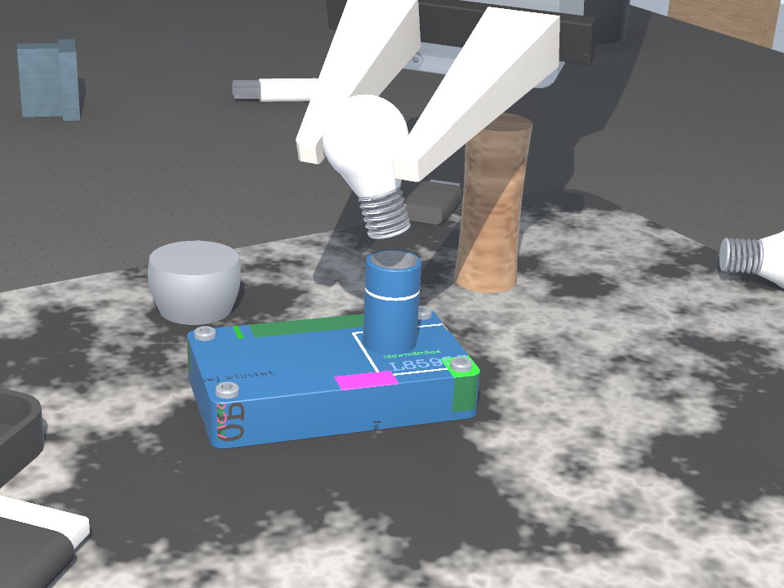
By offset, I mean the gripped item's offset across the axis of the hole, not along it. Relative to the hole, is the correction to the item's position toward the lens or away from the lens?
Away from the lens
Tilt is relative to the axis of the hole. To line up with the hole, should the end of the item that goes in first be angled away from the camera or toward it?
away
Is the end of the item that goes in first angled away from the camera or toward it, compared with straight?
toward
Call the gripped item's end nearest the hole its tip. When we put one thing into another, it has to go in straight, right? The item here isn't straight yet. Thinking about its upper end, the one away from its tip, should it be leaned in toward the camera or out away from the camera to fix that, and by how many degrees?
In toward the camera, 3 degrees.
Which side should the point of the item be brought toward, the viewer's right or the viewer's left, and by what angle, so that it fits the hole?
The viewer's left, 17°
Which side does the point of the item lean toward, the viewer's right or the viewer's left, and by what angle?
The viewer's right, 17°
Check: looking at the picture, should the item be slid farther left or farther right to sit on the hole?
Farther right
